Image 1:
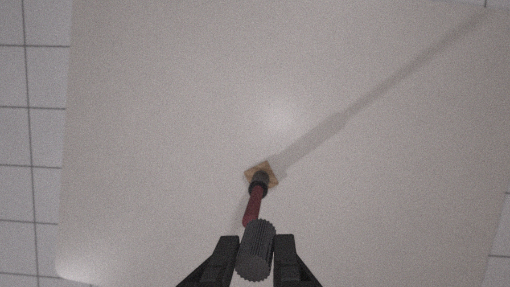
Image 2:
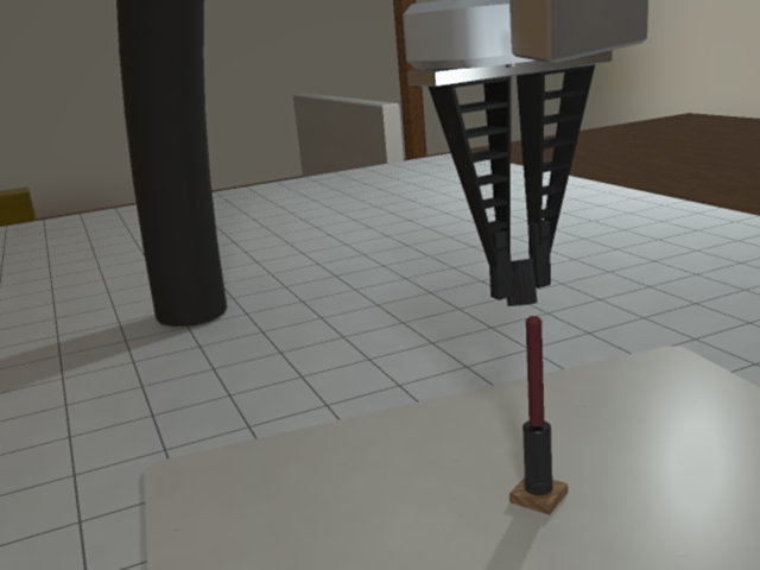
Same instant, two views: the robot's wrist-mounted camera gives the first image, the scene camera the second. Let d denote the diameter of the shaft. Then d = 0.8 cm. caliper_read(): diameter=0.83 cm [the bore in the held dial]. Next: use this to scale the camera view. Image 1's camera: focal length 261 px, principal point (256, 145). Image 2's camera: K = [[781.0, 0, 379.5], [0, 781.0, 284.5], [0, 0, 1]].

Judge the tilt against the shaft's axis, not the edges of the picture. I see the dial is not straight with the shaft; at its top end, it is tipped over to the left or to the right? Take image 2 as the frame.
It is tipped to the left.
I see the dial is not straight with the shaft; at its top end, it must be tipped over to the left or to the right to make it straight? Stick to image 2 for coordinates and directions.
It must be tipped to the right.
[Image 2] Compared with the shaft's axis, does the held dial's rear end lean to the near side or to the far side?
far side
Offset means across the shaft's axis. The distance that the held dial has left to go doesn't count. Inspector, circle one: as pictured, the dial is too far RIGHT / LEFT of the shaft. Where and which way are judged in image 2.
Left
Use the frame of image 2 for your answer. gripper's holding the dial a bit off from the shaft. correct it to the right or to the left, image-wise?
to the right
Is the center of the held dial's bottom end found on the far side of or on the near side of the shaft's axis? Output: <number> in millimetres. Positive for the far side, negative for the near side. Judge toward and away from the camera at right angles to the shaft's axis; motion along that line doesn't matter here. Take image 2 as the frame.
-4
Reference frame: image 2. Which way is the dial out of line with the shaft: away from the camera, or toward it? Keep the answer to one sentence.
It is out of line toward the camera.
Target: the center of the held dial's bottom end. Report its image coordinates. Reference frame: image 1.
(260, 231)
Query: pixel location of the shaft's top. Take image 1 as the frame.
(249, 223)
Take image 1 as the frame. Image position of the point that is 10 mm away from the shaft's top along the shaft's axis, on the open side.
(246, 232)
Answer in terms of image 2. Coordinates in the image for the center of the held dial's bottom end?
(522, 304)
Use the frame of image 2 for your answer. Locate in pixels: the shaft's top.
(533, 317)
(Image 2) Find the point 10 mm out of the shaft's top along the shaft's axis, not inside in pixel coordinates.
(533, 298)
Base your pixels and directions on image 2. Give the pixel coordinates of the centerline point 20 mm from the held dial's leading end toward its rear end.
(518, 263)
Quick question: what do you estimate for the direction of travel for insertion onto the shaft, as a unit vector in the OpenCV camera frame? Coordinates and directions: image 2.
[0.09, 0.95, 0.31]
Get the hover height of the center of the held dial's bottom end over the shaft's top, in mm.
8 mm
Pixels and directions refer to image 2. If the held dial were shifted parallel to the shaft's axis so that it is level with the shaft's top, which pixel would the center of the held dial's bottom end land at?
(522, 320)
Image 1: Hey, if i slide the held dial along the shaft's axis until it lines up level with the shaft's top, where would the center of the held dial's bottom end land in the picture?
(261, 224)
